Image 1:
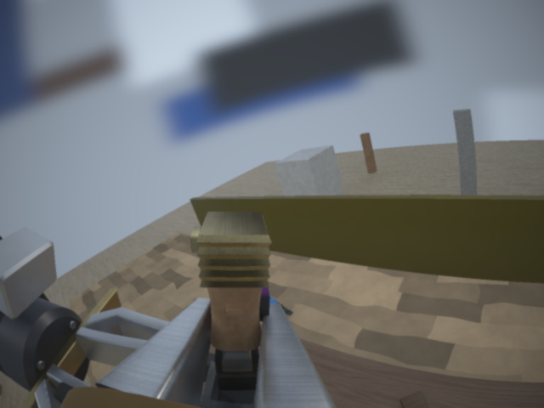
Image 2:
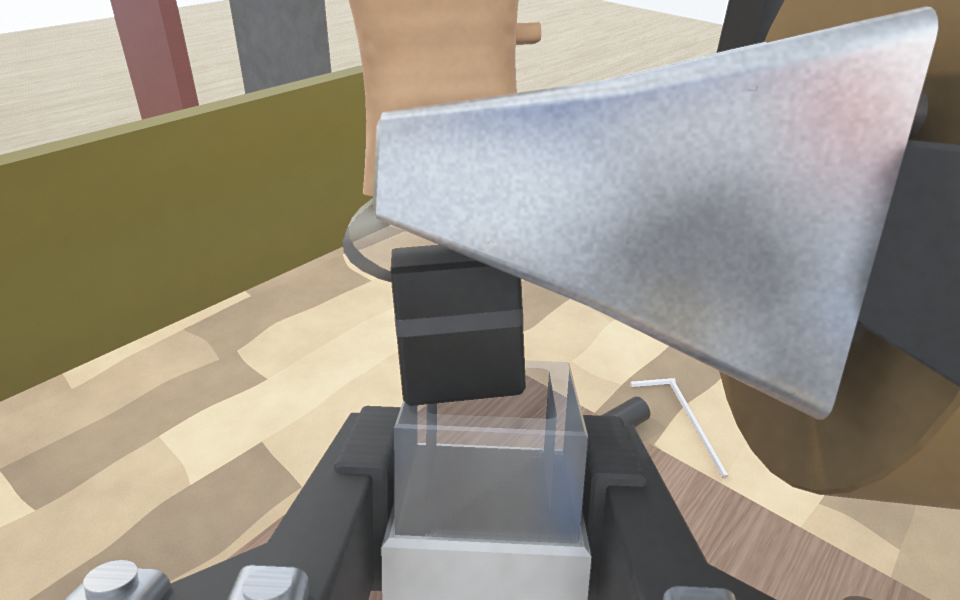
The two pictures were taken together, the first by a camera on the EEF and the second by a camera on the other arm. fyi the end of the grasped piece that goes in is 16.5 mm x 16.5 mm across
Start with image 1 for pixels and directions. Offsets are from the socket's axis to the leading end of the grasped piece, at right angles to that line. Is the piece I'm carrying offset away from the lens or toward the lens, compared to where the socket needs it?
It's offset away from the lens.
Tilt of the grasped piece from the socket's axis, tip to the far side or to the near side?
Near side
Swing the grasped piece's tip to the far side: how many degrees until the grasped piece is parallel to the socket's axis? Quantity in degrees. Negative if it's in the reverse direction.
5
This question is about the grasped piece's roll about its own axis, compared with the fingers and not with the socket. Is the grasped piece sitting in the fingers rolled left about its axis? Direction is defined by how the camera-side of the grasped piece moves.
No
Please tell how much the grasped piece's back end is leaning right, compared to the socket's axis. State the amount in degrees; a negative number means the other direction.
1
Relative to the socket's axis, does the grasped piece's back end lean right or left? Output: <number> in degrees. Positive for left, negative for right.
-1
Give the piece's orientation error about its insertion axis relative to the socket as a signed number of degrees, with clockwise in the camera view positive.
-8°
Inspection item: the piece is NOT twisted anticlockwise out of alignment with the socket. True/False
False
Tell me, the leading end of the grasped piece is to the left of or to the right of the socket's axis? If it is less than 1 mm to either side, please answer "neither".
Right
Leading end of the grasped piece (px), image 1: (238, 376)
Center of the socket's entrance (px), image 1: (233, 385)
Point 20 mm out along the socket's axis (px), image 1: (230, 358)
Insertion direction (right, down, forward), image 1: [-0.03, 0.94, 0.33]
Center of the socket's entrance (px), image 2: (492, 389)
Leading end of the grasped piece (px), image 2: (460, 378)
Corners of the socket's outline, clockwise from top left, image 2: (437, 364), (548, 368), (557, 419), (425, 413)
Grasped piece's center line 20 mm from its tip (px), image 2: (450, 241)
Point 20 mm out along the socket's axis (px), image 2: (497, 251)
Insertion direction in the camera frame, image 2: [-0.03, 0.96, 0.28]
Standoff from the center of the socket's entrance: 0.9 mm
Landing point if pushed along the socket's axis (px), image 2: (460, 384)
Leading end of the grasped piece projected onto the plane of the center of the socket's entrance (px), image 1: (238, 377)
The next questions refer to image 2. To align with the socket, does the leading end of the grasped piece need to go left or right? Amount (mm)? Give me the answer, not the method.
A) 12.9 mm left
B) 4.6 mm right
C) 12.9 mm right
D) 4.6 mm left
B
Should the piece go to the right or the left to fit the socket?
It should go to the right.
